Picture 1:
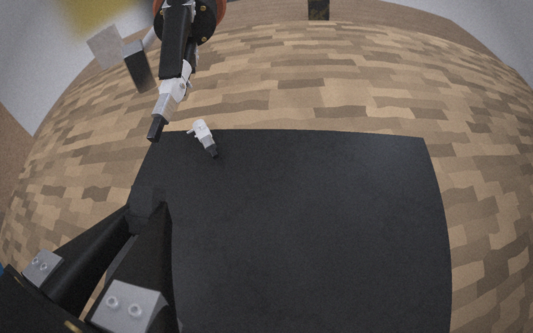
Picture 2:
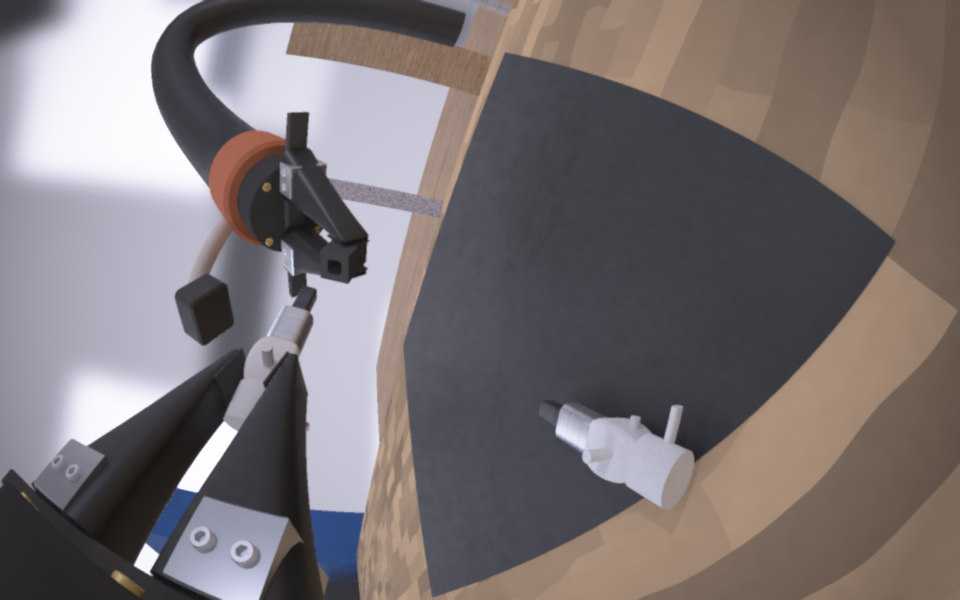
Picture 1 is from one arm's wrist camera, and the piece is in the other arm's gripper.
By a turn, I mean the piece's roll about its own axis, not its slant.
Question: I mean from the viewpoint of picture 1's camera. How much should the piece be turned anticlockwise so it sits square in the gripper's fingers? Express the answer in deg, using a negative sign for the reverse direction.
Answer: -18.3
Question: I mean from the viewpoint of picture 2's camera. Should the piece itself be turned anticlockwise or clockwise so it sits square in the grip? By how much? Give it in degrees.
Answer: Anticlockwise, 18.3°
